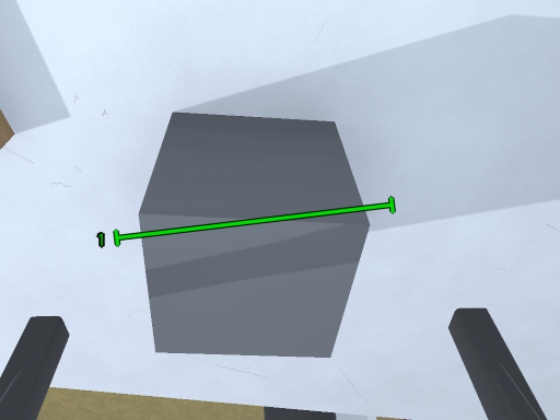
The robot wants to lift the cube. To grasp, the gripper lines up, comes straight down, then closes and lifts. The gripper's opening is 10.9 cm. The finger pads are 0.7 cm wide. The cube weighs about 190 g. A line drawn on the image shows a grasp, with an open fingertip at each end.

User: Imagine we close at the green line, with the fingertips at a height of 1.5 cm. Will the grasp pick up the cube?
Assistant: Yes.
